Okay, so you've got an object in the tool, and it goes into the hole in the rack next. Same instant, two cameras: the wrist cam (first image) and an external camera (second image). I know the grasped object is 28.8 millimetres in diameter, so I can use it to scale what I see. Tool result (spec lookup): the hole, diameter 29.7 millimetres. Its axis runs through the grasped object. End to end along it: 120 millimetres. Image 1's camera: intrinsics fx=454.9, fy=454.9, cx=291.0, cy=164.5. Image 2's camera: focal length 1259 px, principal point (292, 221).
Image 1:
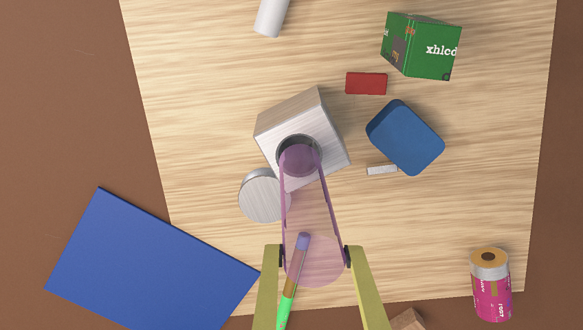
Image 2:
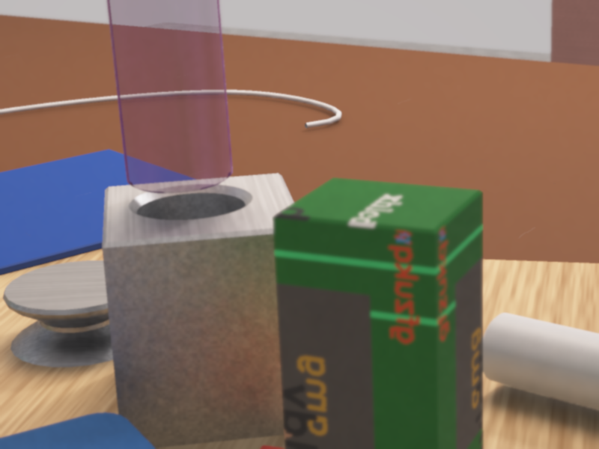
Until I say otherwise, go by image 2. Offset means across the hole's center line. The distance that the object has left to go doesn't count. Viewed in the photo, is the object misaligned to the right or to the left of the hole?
Left

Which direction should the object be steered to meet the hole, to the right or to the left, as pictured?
It should be steered to the right.

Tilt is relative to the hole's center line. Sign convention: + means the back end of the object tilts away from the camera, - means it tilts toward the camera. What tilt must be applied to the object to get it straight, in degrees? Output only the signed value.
+2

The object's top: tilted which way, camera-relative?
Toward the camera.

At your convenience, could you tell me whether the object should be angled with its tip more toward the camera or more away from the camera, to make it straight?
Toward
